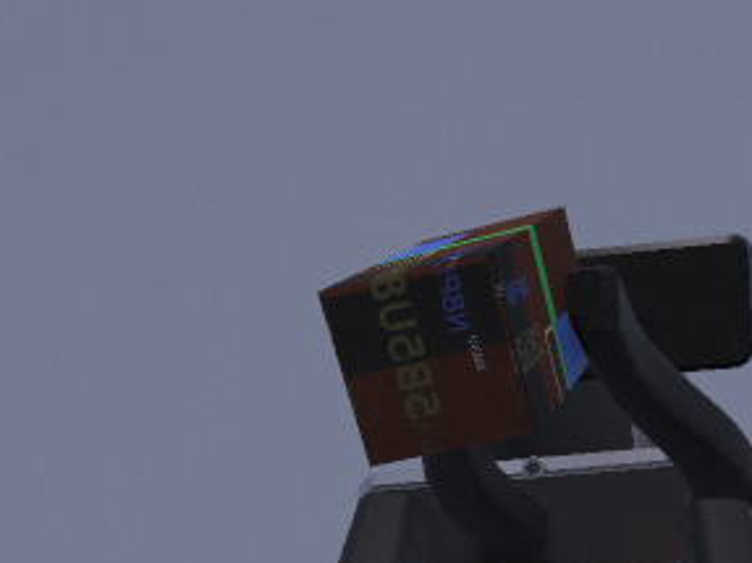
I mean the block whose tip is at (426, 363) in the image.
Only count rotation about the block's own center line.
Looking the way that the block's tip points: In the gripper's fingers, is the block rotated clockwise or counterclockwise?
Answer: Clockwise
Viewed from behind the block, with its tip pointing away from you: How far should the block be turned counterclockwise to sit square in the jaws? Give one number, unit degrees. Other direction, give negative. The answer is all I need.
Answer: 6
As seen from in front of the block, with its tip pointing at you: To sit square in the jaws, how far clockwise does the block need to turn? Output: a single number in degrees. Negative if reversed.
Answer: 6
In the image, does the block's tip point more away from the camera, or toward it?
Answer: Toward
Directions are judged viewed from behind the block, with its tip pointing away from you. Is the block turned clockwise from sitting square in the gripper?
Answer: Yes
